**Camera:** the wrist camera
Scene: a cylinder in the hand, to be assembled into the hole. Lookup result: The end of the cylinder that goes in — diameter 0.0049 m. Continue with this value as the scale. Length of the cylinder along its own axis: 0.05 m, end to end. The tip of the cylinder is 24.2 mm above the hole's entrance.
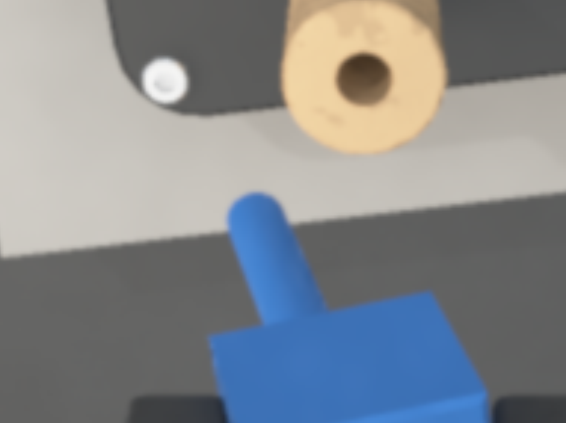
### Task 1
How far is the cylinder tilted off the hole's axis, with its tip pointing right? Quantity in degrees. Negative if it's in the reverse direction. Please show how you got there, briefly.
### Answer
Tip at [255, 218]
30 mm back along its center line: [321, 380]
If it were straight, that would be at [235, 382]
The difference has a component of 86.3 px right
At about 14.34 px/mm, that's 86.3 / 14.34 = 6.0 mm
Its rear end leans asin(6.0 / 30) = 12° that way, so its tip points left
So: -12
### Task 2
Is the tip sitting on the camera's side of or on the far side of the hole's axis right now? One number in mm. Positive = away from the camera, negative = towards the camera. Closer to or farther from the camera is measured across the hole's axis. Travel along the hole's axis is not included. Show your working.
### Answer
Tip at [255, 218], hole at [364, 79]
Gap along the axis ≈ 24.2 mm
Pushed straight in, it lands at [267, 119]
Its miss has a component of 46.3 px away from the camera
Scale that way ≈ 10.13 px/mm
Offset = 46.3 / 10.13 = 4.6 mm
So: 4.6
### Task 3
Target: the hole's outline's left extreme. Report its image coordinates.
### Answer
[335, 77]
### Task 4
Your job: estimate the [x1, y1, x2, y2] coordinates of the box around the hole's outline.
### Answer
[335, 52, 392, 106]
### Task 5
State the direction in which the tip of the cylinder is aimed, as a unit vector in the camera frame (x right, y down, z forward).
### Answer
[-0.20, -0.37, 0.91]
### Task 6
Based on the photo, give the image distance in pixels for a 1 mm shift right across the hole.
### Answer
10.8
